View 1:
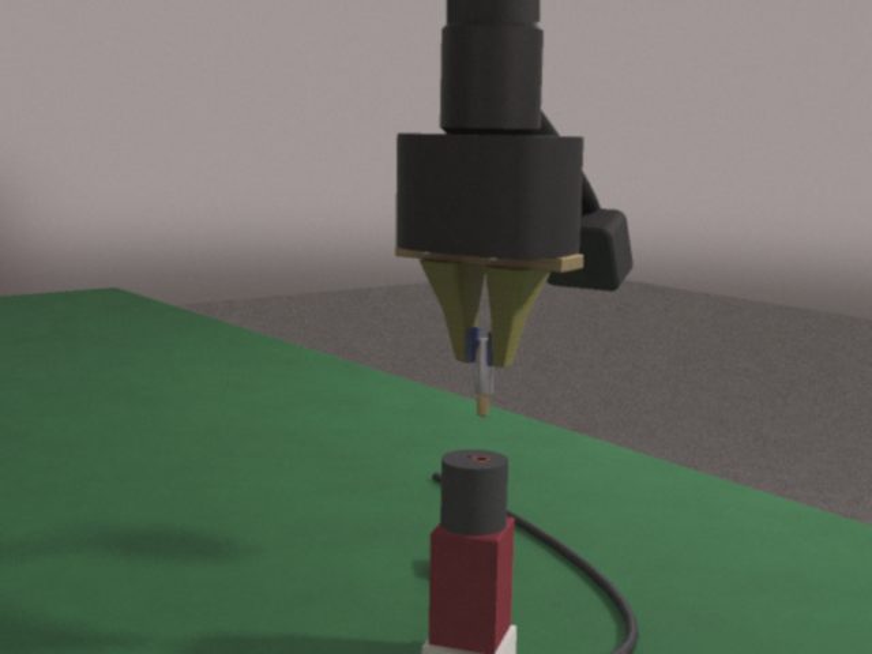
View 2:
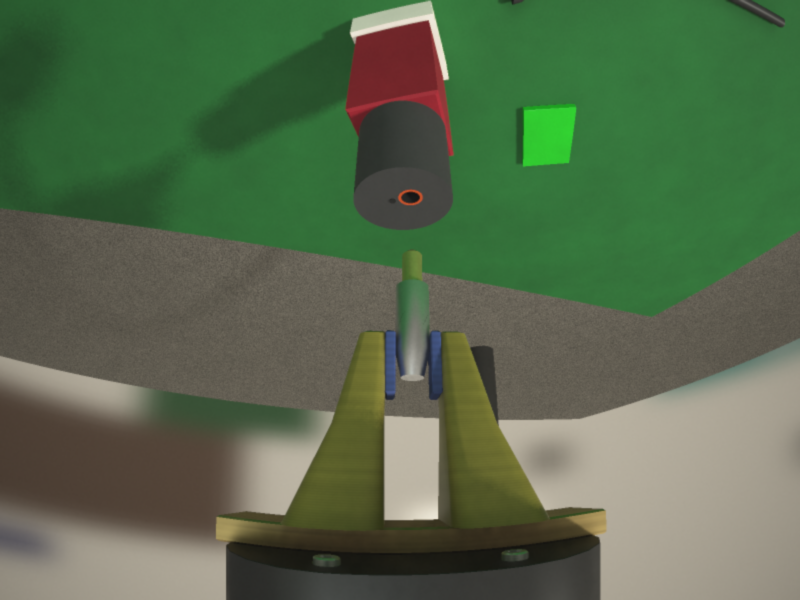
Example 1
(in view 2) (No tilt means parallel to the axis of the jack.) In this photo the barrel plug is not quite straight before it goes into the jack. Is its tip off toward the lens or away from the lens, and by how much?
Away from the lens, 2°
